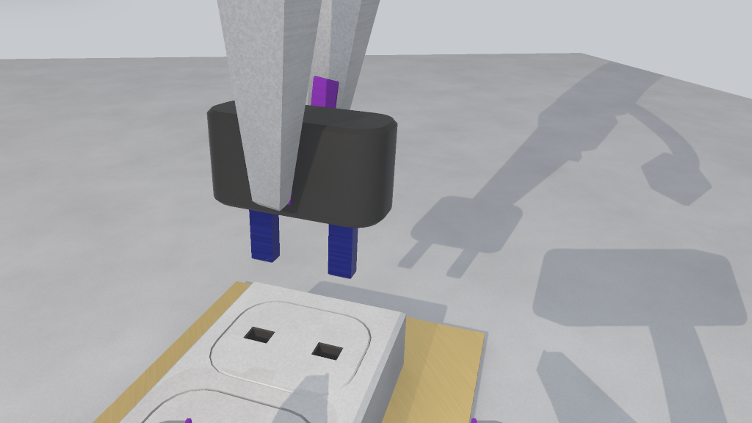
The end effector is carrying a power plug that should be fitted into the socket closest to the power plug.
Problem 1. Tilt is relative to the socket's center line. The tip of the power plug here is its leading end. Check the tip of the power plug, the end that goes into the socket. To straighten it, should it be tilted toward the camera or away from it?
Away from it
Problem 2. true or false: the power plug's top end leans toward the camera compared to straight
false
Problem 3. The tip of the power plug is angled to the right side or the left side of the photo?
It is angled to the left side.
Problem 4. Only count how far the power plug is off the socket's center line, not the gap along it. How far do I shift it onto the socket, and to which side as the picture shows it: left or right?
4.2 mm to the left
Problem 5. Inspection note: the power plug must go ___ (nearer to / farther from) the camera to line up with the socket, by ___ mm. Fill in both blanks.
Farther from, 3.5 mm
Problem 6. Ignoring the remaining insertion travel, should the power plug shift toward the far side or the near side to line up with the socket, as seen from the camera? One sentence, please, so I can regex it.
It should shift toward the far side.
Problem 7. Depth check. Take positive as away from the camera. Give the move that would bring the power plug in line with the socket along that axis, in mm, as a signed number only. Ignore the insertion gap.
+3.5
